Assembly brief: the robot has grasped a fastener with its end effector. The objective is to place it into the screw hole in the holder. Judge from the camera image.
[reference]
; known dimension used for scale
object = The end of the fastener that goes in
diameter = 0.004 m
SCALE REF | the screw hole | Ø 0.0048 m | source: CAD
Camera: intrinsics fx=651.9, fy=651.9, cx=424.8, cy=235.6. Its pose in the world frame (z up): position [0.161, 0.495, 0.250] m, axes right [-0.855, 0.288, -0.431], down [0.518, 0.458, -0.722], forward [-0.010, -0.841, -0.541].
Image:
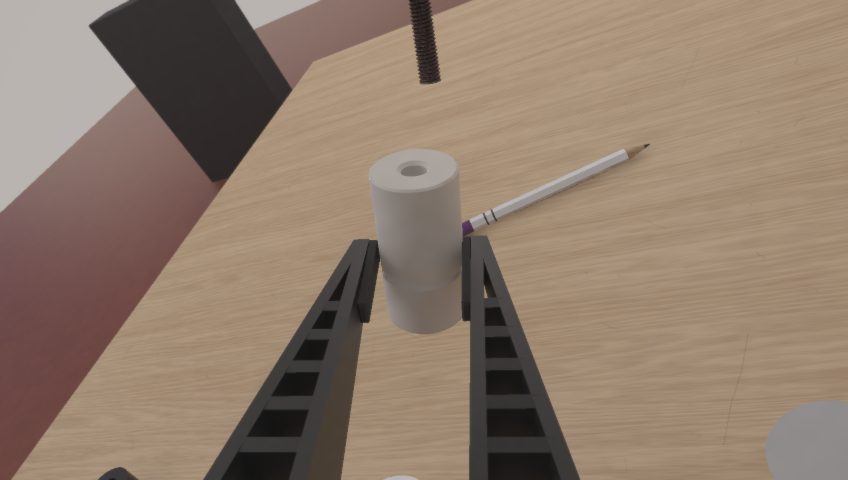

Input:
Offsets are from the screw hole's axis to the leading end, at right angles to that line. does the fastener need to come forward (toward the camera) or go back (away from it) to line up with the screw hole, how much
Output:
forward, 5.5 mm
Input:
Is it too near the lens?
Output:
No
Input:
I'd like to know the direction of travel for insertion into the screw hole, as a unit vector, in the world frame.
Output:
[0.36, -0.06, -0.93]
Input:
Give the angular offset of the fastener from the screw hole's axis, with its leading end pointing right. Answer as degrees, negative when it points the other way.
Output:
+3.4
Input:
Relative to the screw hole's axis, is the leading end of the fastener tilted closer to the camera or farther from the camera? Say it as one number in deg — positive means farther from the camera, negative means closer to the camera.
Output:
-9.2
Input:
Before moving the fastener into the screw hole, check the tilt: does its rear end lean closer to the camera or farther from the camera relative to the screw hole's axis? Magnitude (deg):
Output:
9.2° farther
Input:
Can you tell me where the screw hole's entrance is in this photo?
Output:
(413, 168)
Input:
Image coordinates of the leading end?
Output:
(430, 82)
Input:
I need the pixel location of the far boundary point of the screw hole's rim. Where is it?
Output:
(413, 162)
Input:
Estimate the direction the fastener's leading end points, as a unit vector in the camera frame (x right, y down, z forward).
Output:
[0.14, 0.90, 0.41]
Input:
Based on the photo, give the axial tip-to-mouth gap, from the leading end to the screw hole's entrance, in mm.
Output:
13.7
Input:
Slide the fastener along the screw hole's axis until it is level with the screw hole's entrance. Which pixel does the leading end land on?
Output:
(435, 152)
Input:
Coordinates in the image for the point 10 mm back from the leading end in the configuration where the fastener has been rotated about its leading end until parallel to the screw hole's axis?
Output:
(426, 24)
